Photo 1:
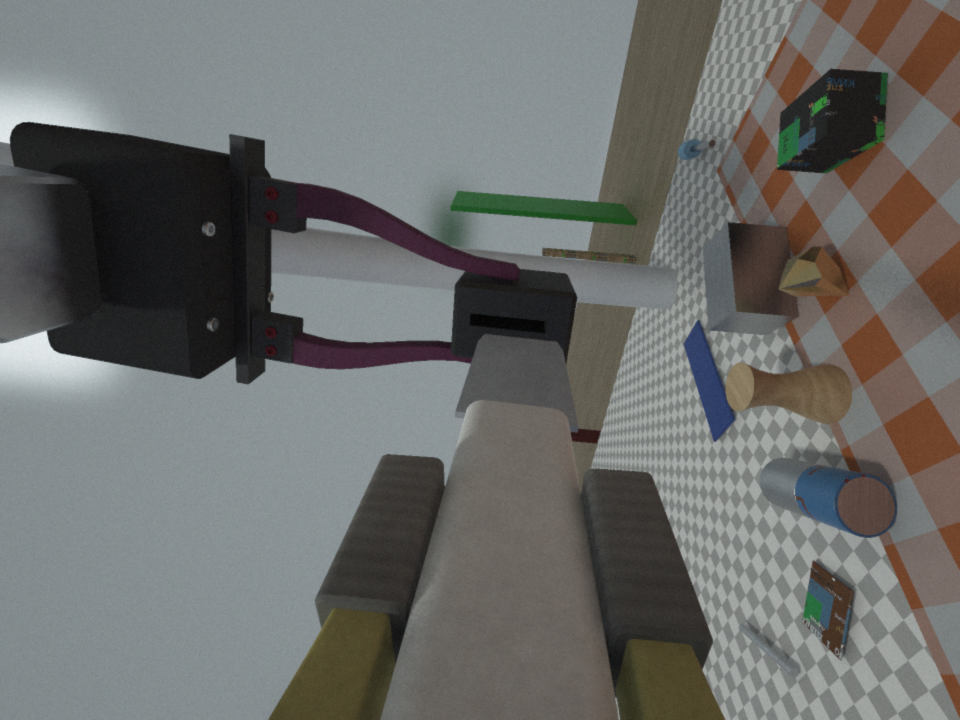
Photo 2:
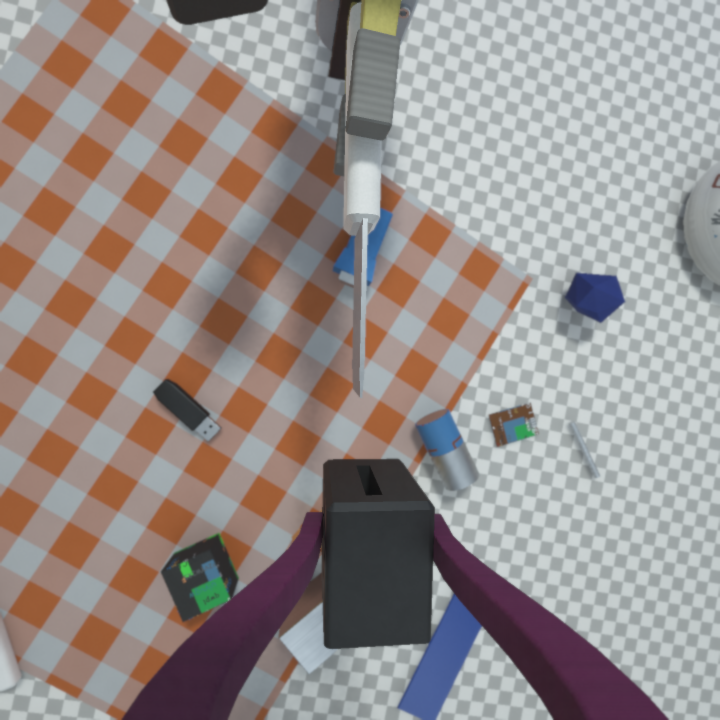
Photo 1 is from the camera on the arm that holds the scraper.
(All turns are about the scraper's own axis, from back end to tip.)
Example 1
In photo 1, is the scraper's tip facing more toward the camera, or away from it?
Away
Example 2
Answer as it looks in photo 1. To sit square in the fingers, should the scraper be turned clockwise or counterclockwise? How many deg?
Counterclockwise, 4°
